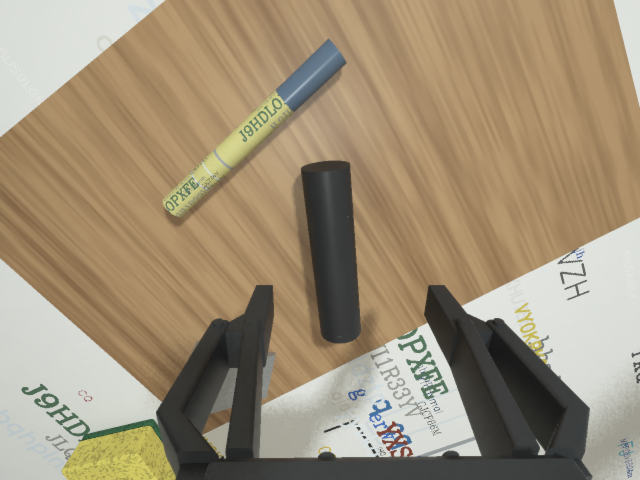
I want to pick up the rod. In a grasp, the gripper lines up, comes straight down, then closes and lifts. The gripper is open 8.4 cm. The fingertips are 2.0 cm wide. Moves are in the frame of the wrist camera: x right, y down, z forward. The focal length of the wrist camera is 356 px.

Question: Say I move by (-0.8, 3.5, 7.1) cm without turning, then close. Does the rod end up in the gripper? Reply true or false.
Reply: true

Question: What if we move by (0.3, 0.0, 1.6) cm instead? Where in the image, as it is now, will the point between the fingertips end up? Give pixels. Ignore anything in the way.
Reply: (353, 296)

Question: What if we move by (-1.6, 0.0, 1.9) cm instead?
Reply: (321, 295)

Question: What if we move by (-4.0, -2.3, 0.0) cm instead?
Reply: (277, 259)

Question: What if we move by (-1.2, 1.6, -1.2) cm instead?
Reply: (329, 334)

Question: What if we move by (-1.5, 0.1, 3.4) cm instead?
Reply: (322, 292)

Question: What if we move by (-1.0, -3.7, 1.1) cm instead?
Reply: (331, 233)

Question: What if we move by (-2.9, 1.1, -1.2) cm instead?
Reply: (295, 325)
